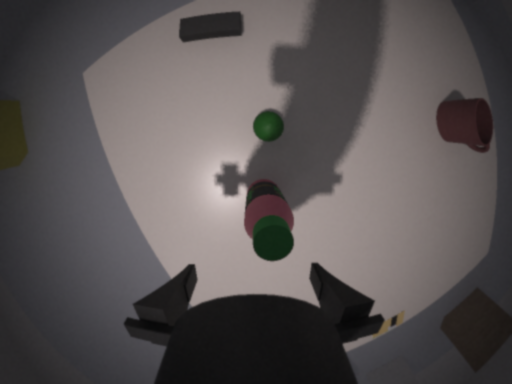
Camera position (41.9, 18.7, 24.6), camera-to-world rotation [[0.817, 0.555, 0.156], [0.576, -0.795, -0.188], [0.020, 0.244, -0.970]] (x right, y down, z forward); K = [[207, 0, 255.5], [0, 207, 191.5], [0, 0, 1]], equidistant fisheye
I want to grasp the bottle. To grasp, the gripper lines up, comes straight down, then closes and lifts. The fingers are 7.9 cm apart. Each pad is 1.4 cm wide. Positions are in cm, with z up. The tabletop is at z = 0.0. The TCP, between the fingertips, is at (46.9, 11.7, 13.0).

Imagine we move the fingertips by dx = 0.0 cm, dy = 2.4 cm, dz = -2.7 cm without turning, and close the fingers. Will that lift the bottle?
Yes.
